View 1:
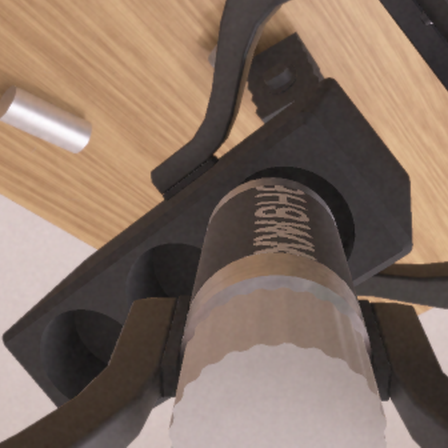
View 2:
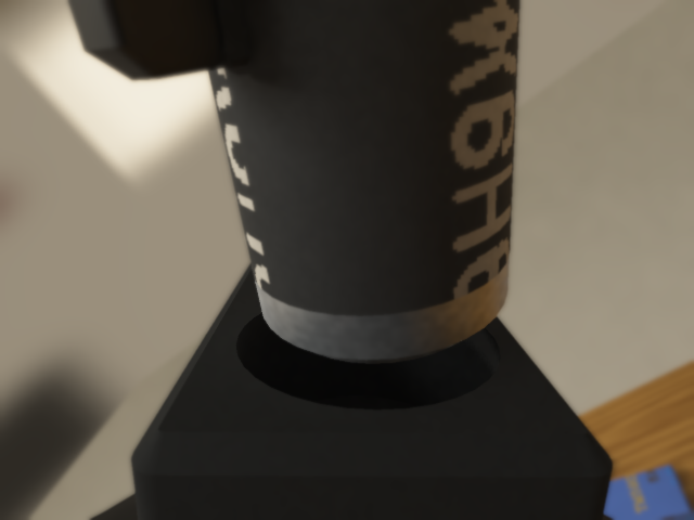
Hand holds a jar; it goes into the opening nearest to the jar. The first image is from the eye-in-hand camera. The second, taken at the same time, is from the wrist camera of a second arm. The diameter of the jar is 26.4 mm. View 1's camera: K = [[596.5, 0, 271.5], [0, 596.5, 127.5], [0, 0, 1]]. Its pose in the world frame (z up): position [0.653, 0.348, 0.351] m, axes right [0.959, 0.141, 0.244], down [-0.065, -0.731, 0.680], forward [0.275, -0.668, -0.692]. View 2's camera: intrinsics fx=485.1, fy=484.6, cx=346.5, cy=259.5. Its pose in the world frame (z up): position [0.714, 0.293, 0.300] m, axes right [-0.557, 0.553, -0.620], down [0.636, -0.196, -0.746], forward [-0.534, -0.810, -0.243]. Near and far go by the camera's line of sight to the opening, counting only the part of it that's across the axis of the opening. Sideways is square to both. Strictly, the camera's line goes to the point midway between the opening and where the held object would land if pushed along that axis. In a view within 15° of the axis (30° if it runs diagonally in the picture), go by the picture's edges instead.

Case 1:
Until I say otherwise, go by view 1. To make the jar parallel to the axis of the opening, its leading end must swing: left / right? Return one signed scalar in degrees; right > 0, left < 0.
12
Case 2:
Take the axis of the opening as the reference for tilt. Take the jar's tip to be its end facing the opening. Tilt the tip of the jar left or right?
Right
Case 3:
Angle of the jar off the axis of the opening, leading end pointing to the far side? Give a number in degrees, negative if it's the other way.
5
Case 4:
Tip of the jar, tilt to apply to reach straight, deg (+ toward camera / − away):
5°
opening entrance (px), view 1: (288, 229)
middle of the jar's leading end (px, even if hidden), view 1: (271, 235)
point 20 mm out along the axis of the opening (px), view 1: (267, 275)
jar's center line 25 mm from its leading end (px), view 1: (273, 300)
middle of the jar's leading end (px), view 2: (382, 299)
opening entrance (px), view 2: (367, 336)
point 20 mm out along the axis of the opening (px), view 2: (373, 148)
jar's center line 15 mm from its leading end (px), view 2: (370, 167)
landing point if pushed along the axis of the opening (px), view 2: (381, 328)
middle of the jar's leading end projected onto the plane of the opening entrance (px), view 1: (275, 228)
